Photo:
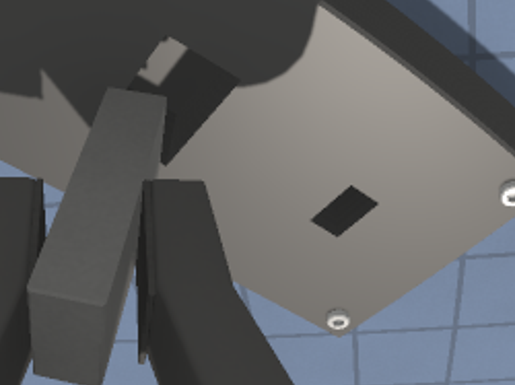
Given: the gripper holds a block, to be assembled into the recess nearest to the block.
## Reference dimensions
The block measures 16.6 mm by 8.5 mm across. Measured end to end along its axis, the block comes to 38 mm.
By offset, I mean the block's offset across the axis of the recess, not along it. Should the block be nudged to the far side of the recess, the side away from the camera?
No
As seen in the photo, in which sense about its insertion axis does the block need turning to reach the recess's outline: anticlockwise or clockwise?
clockwise
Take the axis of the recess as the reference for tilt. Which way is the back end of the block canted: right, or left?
It's canted left.
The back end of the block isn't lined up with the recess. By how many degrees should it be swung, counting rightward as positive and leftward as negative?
+3°
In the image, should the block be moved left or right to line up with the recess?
Right
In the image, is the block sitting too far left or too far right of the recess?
Left
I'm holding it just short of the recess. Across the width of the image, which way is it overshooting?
To the left.
